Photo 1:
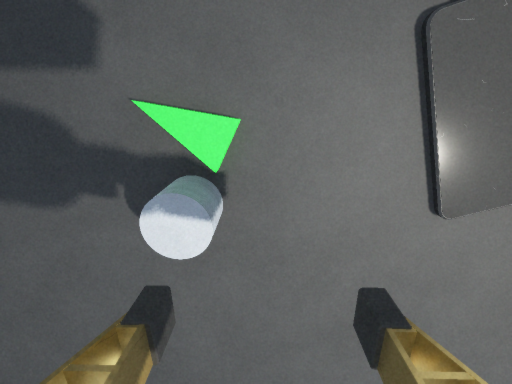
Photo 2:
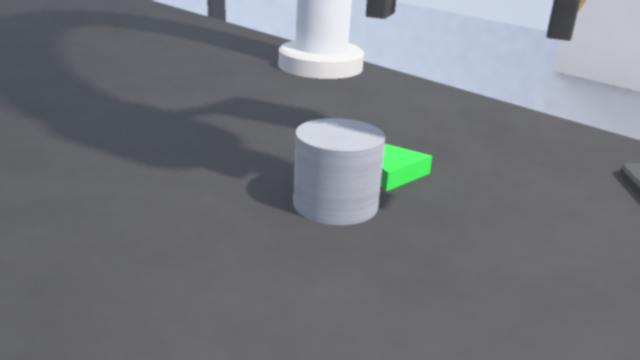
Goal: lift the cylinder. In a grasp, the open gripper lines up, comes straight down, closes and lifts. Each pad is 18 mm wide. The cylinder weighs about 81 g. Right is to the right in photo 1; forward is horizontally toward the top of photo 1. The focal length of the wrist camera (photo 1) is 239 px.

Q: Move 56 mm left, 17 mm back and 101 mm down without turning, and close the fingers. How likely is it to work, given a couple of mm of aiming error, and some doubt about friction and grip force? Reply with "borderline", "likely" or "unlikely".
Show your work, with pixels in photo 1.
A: Open fingertips: (152, 227) and (241, 227)
Their height above the table: 12 mm
Way in: clear.
The fingers overlap it by 33 mm from their tips.
Width at the pads: 47 mm
Once gripped, the pads press on it about 20° from head-on.
Weight: about 81 g
Center of mass: (186, 214), 19 mm horizontally from the middle of where it's gripped
The pads can hold that.
Answer: likely
